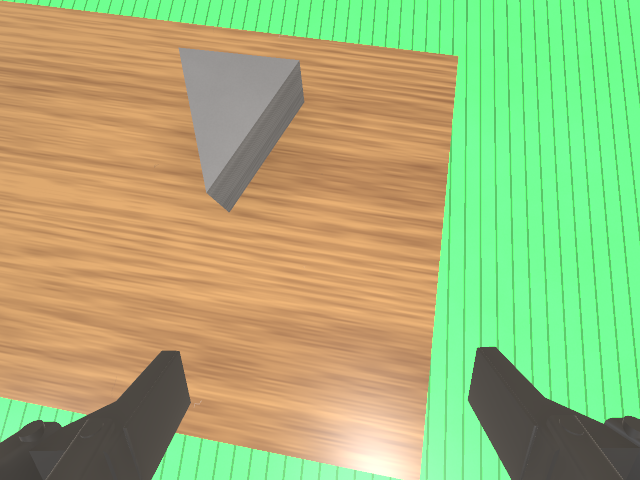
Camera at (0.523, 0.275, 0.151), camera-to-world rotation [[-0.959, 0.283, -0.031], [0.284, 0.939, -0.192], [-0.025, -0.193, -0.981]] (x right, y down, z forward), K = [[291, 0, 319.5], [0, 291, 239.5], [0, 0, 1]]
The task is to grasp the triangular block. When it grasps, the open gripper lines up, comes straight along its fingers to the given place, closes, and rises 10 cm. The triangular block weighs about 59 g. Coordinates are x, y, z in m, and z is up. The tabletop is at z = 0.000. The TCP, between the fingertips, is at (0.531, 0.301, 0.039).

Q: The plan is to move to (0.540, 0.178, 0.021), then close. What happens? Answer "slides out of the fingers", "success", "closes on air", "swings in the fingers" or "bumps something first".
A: success
